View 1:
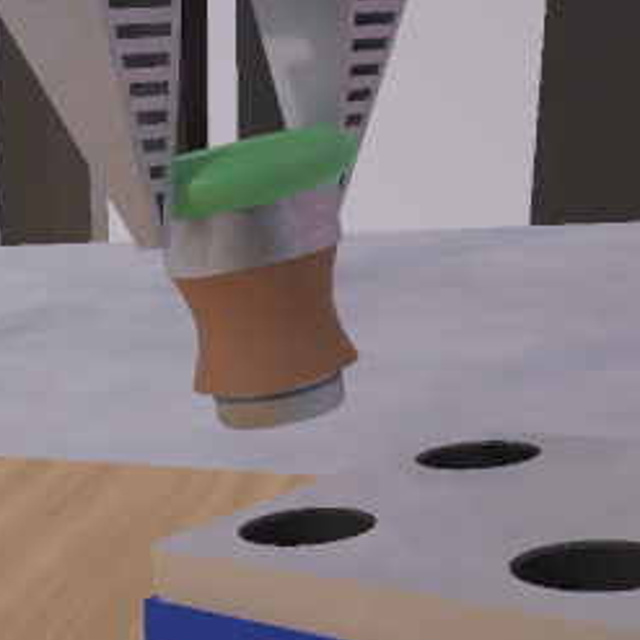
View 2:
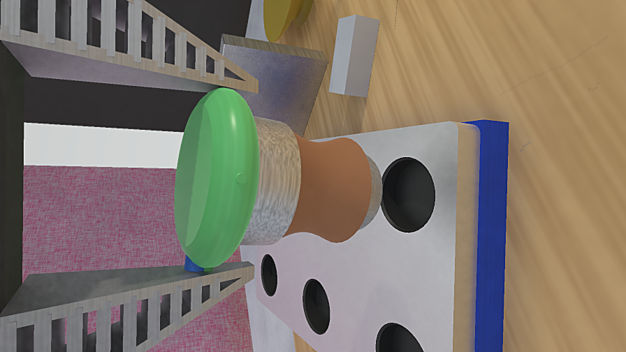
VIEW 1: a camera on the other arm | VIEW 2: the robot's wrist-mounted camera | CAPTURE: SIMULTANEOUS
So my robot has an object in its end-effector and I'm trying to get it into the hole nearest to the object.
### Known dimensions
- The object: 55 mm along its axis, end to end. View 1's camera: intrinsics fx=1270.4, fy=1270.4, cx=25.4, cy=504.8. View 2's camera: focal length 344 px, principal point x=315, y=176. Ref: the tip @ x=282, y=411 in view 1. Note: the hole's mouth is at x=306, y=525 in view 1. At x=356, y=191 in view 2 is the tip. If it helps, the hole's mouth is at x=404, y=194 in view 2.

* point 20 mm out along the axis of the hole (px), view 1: x=297, y=434
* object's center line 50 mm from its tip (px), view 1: x=237, y=170
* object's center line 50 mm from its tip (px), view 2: x=209, y=176
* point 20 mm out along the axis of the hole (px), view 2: x=363, y=195
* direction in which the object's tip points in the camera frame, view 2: [0.84, 0.10, 0.54]
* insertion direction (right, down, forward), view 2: [0.86, 0.01, 0.52]
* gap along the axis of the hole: 25.2 mm
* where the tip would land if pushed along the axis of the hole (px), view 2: x=409, y=190
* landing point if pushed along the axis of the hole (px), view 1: x=293, y=526

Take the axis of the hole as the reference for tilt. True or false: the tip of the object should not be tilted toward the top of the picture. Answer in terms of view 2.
False

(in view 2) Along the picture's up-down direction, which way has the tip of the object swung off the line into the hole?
Downward

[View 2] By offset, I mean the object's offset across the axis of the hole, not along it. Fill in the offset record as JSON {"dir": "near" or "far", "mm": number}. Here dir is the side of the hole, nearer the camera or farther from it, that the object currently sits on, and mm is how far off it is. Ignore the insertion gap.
{"dir": "near", "mm": 2.3}

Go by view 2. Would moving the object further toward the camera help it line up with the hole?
No

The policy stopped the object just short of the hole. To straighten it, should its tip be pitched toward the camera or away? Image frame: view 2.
Its tip should be pitched toward the camera.

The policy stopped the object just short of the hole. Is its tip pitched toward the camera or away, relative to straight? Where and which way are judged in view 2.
Its tip is pitched away from the camera.
